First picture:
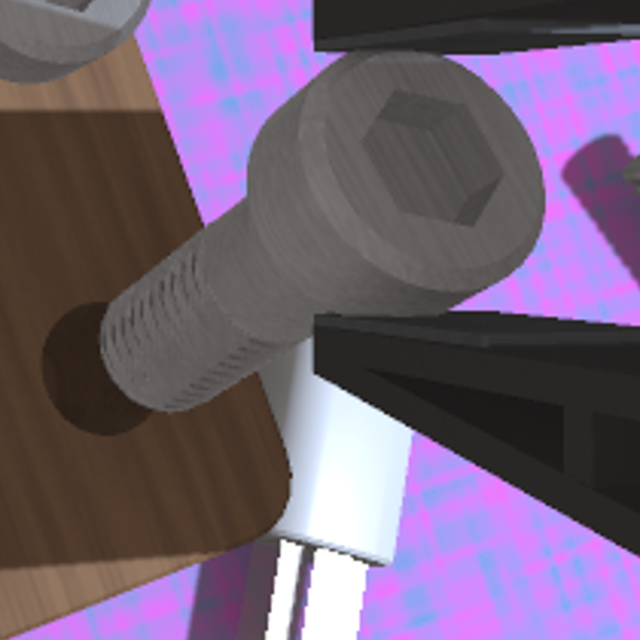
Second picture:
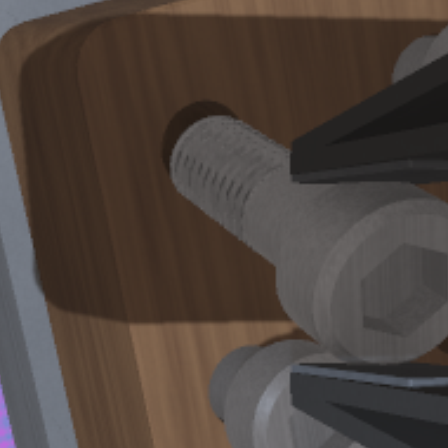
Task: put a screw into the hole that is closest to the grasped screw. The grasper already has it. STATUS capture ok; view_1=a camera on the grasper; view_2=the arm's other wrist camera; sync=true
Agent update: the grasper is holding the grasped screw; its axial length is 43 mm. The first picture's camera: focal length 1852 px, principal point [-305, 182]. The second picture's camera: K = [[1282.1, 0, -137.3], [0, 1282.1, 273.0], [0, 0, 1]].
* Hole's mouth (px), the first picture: [103, 368]
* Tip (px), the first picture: [158, 350]
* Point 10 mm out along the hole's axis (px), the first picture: [154, 358]
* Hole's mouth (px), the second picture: [203, 146]
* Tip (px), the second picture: [211, 158]
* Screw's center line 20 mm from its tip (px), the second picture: [289, 211]
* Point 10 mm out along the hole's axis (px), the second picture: [241, 153]
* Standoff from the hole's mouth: 7 mm
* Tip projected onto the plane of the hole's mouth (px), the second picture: [187, 153]
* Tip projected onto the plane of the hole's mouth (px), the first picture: [125, 357]
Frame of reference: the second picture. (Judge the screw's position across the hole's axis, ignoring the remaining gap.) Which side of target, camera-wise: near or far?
Near.
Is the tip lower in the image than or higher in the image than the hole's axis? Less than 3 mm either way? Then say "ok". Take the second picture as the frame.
ok
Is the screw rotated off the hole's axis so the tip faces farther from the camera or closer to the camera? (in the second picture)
Closer
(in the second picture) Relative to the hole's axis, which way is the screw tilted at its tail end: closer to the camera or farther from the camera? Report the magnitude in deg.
2 degrees farther
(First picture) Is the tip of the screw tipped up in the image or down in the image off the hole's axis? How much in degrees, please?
13 degrees down
